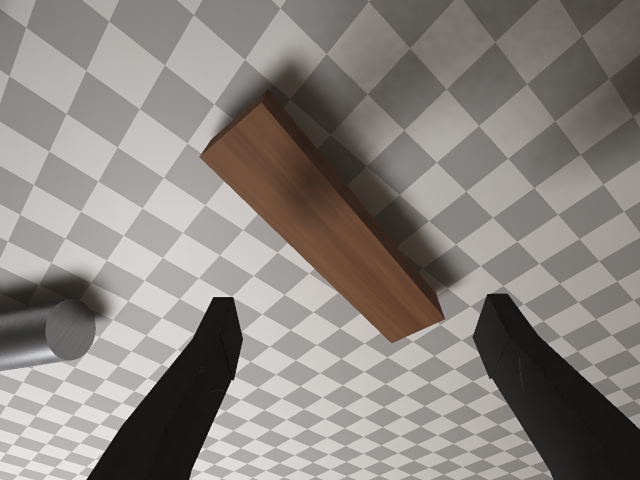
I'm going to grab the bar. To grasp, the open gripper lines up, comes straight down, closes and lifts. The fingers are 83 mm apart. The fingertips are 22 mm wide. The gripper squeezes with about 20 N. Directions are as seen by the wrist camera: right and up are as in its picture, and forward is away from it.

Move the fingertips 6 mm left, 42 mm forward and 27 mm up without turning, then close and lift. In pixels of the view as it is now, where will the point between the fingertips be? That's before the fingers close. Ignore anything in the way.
(334, 238)

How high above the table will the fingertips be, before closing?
10 mm

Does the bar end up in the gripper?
Yes.
